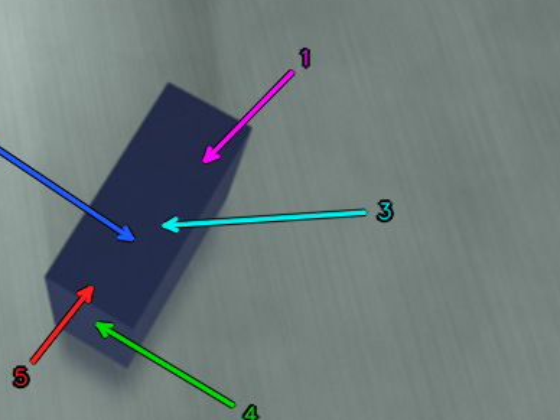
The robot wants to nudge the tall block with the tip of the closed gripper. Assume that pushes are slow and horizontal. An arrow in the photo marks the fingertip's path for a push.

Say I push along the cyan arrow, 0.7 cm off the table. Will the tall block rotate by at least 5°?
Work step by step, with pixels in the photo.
The push goes from [364, 212] to [164, 225].
In the photo, it goes mostly left.
The center of mass is at [146, 232]. Projected to the push's height, it's at [143, 254].
The push's line passes above the center of mass.
Pushing left, above the center of mass, turns it counterclockwise.
Answer: Yes
